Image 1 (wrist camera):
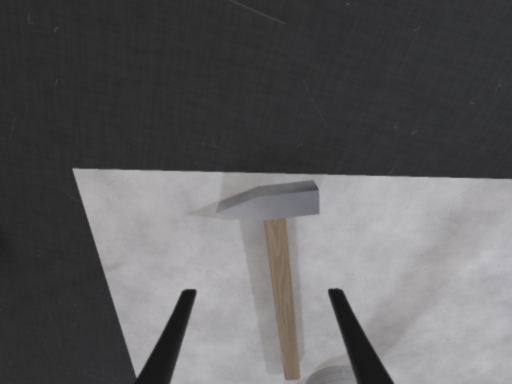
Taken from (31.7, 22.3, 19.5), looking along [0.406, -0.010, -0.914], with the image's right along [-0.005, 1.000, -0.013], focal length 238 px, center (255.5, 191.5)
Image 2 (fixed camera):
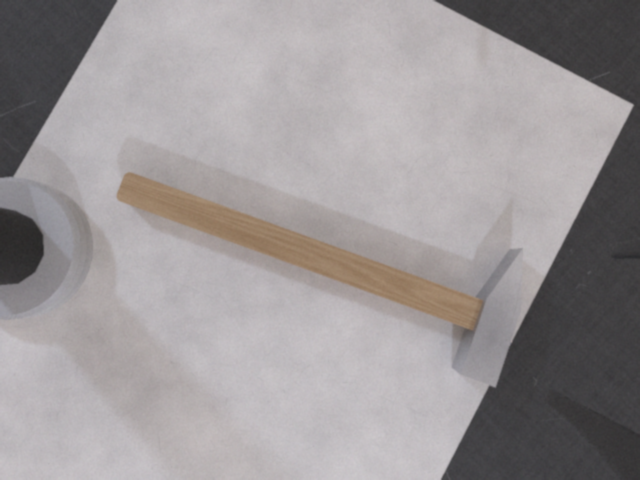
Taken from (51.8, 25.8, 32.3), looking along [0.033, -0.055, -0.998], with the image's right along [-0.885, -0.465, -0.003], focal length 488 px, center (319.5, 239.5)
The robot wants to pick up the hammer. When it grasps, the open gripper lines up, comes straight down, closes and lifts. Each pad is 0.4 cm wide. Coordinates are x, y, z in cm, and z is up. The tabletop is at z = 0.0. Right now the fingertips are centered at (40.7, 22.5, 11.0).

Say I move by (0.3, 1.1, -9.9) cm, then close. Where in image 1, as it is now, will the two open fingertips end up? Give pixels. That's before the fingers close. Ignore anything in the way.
(236, 204) and (309, 203)

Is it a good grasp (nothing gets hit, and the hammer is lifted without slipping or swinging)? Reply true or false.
false
